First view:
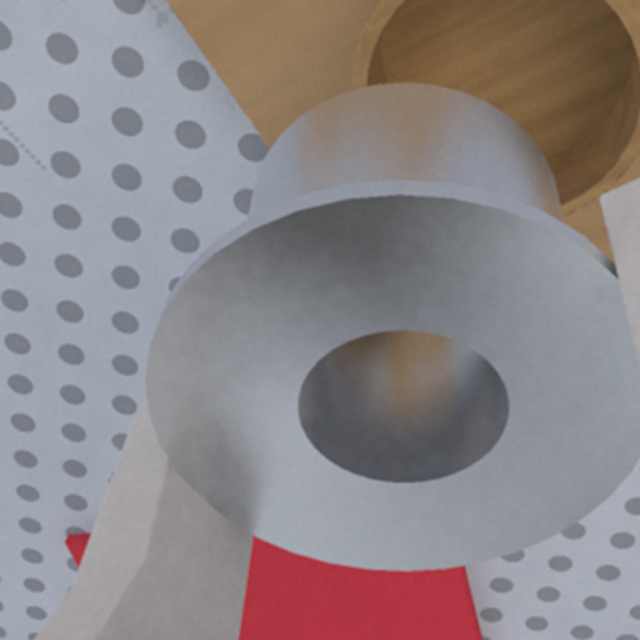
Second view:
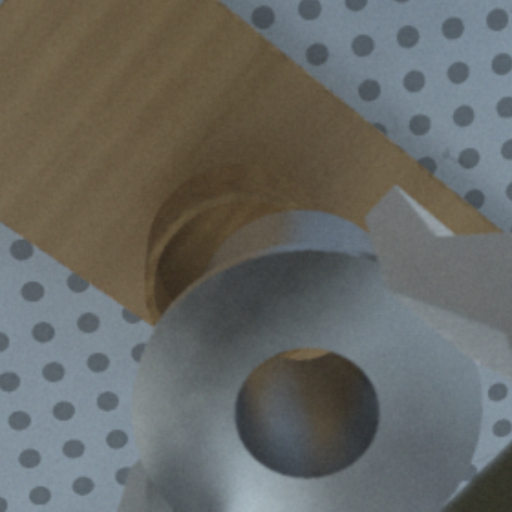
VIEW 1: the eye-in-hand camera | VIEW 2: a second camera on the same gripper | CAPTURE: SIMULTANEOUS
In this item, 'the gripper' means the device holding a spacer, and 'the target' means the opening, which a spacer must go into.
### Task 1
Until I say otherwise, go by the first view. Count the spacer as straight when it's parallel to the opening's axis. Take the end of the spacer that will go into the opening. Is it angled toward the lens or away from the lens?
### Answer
Toward the lens

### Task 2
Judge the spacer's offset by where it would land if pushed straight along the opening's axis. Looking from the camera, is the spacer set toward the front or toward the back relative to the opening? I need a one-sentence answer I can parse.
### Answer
It is set toward the back.

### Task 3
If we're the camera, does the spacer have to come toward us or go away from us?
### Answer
toward us

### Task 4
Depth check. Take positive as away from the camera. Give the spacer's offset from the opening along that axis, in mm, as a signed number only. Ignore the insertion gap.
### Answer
+5.0

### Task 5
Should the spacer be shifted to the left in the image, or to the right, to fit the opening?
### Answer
It should be shifted to the right.

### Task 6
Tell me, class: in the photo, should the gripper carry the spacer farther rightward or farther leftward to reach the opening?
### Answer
It should carry it farther rightward.

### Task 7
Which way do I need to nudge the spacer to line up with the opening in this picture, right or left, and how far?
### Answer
Right, 8.6 mm

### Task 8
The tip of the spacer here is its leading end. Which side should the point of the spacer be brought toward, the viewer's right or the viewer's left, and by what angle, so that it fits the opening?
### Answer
The viewer's right, 6°
